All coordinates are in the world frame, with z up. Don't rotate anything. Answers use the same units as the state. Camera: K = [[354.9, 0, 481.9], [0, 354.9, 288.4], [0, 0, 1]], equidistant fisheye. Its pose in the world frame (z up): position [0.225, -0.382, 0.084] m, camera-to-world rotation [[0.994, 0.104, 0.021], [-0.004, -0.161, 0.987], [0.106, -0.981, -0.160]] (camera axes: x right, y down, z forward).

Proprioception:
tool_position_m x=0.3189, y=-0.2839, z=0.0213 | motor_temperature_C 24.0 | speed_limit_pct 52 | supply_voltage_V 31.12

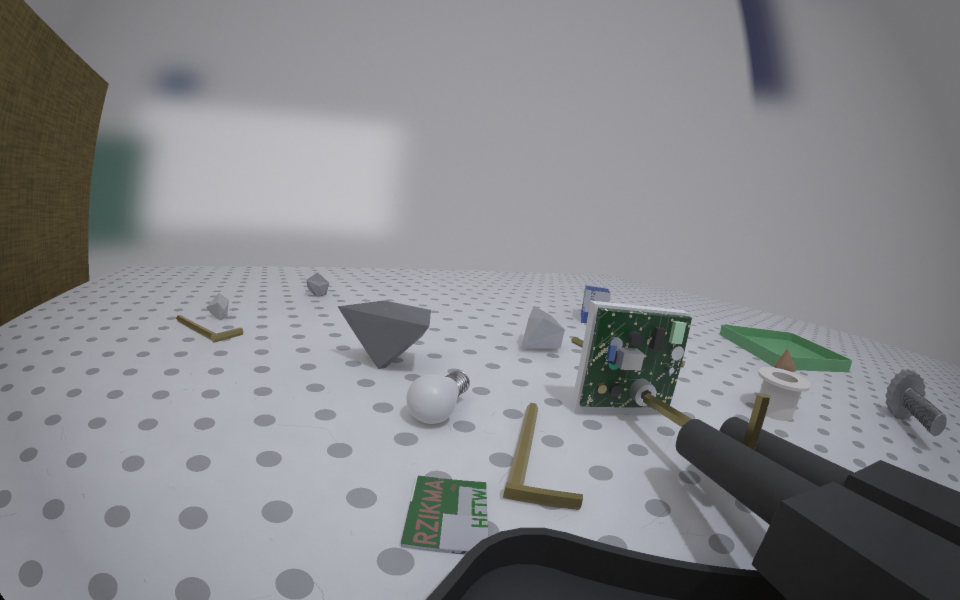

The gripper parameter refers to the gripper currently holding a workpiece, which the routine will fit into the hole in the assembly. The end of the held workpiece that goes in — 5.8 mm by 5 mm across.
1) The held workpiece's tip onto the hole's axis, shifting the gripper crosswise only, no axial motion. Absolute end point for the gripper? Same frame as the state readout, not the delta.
x=0.3195, y=-0.2839, z=0.0215
